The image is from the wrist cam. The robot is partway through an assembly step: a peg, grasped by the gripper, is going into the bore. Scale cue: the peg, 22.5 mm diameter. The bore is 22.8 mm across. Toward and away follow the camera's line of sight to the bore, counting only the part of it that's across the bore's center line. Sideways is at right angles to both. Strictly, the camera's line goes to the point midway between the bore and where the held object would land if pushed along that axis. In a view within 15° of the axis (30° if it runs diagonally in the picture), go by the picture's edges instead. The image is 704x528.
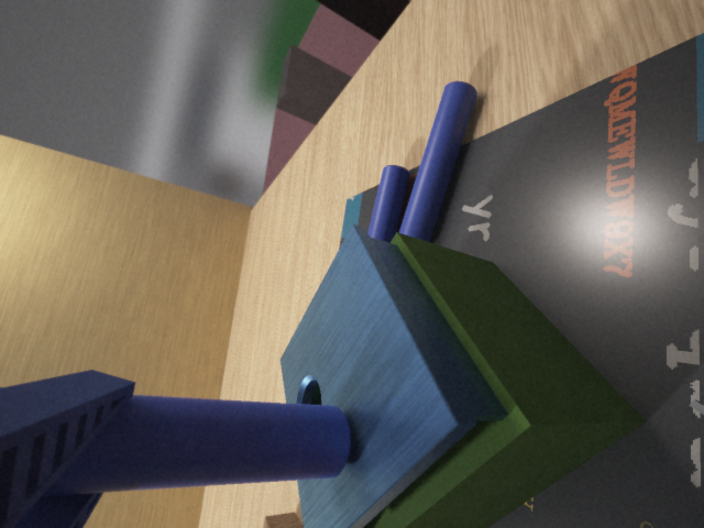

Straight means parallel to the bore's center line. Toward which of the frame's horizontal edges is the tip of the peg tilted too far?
Toward the bottom edge
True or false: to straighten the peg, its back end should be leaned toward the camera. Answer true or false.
false
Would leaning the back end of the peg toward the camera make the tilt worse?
Yes
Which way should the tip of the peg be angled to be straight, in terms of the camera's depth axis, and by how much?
Toward the camera, 2°
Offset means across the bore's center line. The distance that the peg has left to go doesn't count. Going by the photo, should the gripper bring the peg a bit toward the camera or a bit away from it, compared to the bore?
A bit away from the camera, 30 mm.
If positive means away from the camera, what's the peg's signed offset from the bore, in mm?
-30 mm
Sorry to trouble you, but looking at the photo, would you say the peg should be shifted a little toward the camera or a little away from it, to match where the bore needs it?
away
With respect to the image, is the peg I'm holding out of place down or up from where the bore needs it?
down
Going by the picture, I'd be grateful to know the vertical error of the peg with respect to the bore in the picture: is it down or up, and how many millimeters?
Down, 12 mm
